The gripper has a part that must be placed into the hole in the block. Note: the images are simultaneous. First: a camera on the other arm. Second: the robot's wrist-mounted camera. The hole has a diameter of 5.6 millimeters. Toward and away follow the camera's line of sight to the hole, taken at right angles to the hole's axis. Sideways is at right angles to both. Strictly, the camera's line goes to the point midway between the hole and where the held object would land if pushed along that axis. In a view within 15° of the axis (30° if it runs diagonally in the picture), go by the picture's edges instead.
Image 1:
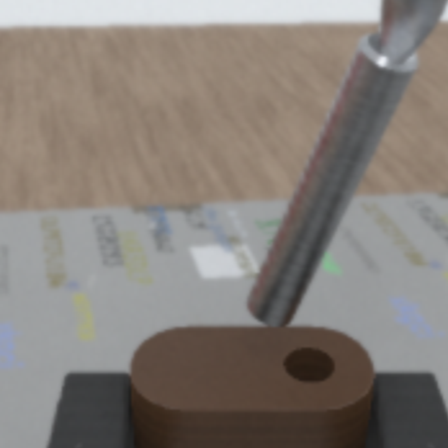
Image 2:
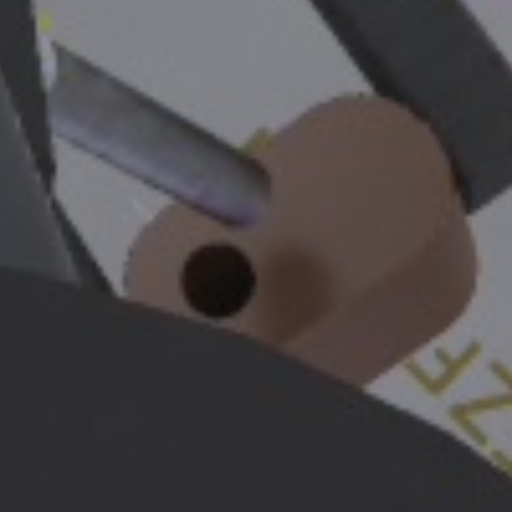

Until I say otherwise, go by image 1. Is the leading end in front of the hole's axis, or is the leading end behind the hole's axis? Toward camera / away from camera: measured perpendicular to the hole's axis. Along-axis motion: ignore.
in front

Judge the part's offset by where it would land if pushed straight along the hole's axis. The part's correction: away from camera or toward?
Away from the camera.

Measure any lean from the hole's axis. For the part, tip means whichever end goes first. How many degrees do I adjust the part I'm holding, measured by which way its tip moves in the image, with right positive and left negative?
16°

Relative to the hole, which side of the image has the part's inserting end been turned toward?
Left

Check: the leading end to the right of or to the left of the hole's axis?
left

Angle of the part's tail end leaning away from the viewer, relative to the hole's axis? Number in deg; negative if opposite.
-5
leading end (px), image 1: [269, 311]
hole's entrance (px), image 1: [309, 364]
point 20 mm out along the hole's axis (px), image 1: [321, 213]
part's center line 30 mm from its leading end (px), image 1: [379, 73]
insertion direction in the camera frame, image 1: [0.00, 0.80, 0.60]
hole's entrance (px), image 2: [217, 280]
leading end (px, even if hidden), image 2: [242, 193]
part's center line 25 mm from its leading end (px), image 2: [74, 99]
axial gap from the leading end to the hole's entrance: 0.87 cm
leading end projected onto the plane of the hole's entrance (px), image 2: [261, 230]
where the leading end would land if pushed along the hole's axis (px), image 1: [266, 372]
